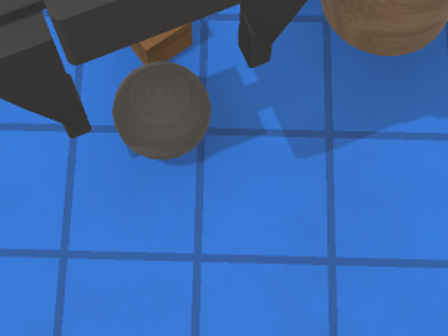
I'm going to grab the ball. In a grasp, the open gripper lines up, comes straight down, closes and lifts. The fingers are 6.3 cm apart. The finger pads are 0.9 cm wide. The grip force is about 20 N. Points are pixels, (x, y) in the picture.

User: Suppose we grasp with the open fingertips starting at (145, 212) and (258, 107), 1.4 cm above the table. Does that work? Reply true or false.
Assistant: false
